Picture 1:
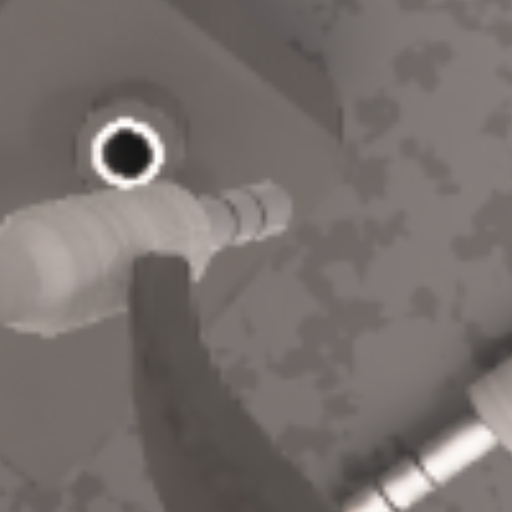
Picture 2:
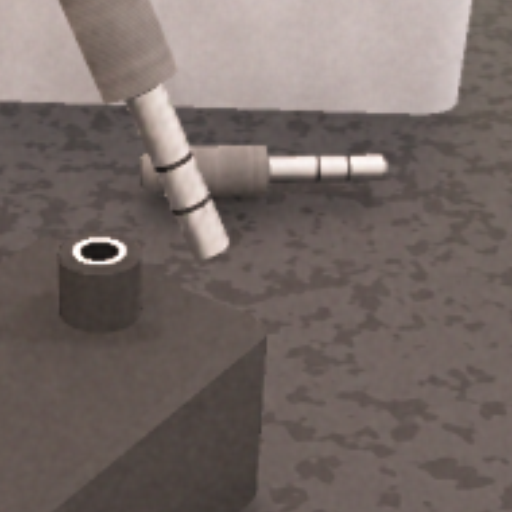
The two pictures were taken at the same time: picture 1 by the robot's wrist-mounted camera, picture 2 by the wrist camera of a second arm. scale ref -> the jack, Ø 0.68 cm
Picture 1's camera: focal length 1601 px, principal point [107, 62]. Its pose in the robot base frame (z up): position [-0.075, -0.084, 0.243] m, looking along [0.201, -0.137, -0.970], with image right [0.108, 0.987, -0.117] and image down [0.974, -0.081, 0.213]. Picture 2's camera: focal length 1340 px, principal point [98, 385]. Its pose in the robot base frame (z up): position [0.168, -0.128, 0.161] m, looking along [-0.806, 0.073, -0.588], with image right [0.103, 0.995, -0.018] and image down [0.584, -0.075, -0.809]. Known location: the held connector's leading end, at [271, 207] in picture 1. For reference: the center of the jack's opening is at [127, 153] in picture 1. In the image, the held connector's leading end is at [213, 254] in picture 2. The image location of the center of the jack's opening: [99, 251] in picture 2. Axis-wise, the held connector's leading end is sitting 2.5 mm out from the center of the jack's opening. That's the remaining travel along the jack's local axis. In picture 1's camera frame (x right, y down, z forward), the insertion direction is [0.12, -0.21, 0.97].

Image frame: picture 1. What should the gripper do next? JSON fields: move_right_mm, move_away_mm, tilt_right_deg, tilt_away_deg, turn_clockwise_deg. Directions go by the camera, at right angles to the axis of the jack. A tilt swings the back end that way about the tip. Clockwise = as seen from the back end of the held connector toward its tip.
{"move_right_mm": -19.1, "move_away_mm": -2.0, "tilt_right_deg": 24, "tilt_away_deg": 5, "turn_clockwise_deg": 0}
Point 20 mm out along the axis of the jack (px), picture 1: [108, 200]
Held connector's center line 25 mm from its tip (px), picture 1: [180, 232]
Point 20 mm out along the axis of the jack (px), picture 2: [97, 140]
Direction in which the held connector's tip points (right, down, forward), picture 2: [0.40, 0.82, 0.40]
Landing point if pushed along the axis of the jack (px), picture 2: [212, 267]
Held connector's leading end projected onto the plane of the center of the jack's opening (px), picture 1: [271, 201]
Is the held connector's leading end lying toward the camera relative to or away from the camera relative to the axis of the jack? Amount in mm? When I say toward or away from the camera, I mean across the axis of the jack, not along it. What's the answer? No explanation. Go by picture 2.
Toward, 5.0 mm
